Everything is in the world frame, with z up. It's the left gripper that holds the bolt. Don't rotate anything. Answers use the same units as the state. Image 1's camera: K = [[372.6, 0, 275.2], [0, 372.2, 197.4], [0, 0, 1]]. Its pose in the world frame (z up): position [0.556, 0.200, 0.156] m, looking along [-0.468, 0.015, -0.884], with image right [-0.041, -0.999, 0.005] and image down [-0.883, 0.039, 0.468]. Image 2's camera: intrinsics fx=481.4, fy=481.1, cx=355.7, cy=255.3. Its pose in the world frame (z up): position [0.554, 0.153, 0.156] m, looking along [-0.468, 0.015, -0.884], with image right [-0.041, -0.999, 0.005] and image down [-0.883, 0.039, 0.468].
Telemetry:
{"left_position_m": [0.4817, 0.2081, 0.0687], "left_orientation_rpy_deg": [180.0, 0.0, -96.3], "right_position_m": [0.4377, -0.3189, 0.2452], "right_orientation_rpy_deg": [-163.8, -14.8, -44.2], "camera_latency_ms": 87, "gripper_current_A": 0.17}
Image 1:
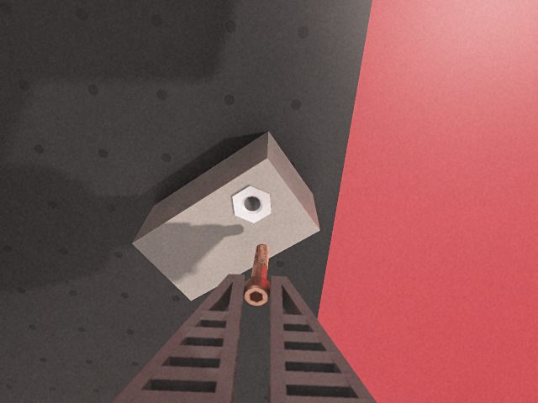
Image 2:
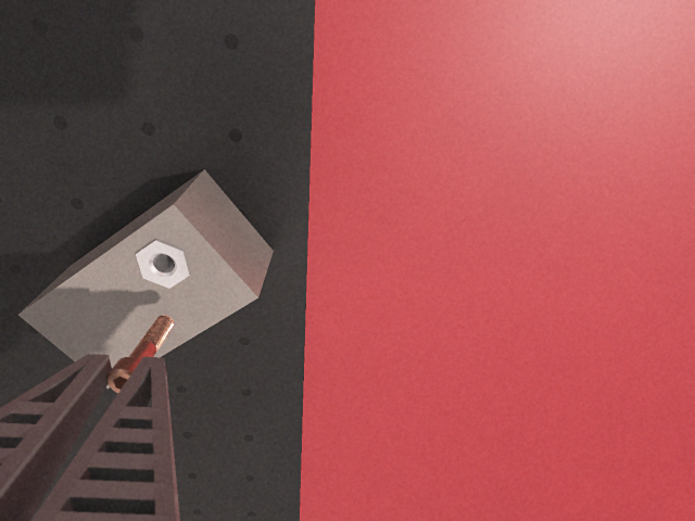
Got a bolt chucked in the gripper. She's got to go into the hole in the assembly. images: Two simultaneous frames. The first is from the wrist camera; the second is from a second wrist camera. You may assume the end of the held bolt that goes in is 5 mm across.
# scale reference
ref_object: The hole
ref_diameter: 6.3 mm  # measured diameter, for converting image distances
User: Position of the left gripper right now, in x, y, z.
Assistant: [0.4817, 0.2081, 0.0687]
